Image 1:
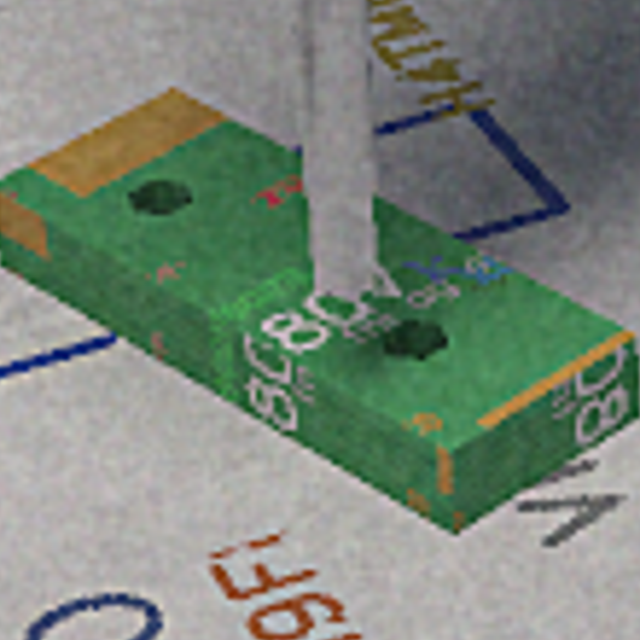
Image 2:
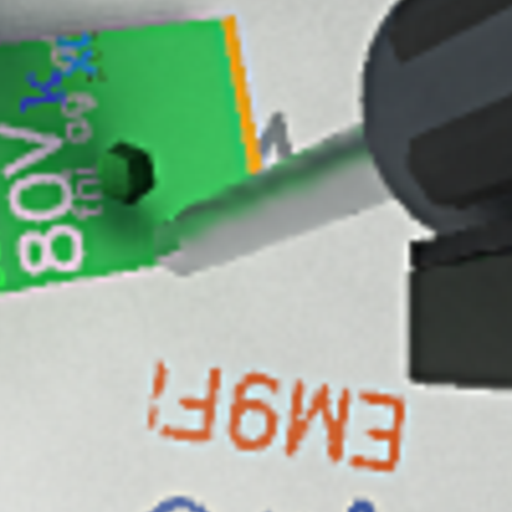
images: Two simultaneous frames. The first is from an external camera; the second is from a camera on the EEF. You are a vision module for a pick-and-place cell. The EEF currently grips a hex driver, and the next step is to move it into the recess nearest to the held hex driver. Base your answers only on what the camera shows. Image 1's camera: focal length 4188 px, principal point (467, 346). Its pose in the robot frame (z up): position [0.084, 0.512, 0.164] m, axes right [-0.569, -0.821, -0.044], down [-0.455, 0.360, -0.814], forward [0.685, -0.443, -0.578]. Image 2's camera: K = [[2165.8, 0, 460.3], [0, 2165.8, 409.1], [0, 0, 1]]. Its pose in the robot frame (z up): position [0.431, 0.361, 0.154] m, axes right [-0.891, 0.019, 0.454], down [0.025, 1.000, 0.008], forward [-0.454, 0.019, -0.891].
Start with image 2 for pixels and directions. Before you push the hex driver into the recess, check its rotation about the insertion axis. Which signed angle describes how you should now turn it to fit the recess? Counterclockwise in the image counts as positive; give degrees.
+11°
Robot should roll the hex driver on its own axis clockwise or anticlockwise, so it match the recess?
anticlockwise
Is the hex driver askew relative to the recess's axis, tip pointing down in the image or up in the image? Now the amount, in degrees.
4° down
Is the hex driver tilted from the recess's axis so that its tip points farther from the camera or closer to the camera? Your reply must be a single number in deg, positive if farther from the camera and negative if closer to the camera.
3
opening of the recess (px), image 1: (413, 339)
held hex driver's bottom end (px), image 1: (345, 284)
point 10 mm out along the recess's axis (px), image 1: (408, 252)
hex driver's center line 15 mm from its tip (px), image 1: (337, 140)
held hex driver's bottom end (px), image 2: (180, 245)
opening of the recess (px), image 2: (126, 173)
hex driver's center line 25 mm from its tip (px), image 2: (257, 212)
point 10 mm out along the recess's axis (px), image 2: (157, 164)
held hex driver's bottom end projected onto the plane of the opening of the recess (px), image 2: (145, 251)
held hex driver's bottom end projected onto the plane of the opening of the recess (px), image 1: (352, 380)
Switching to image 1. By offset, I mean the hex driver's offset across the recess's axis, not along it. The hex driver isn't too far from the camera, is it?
No, it isn't.
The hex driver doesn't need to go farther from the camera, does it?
Yes, it does.
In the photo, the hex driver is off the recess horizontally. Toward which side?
The left side
